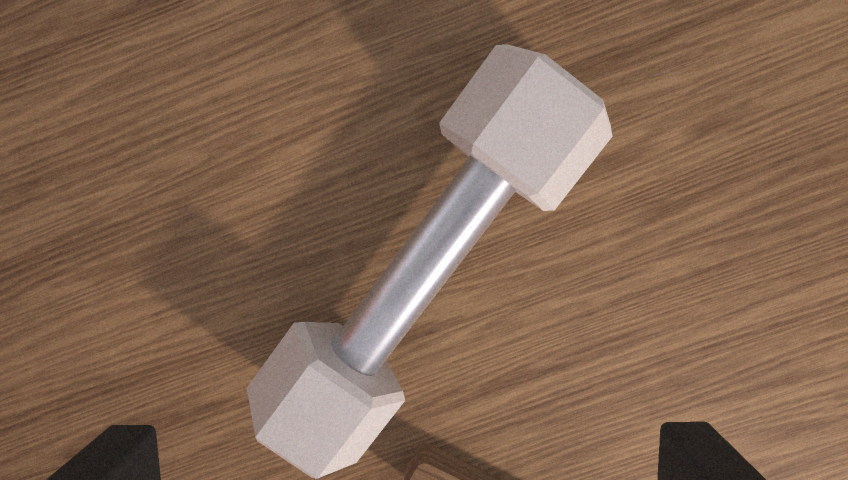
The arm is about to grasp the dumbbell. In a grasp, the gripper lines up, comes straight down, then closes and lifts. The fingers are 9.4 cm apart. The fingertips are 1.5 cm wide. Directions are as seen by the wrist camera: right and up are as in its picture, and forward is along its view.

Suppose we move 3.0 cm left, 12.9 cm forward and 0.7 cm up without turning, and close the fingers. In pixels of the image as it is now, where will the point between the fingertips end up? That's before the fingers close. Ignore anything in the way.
[346, 323]

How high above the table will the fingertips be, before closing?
2.9 cm

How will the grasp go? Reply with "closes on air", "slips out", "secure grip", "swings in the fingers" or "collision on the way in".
slips out
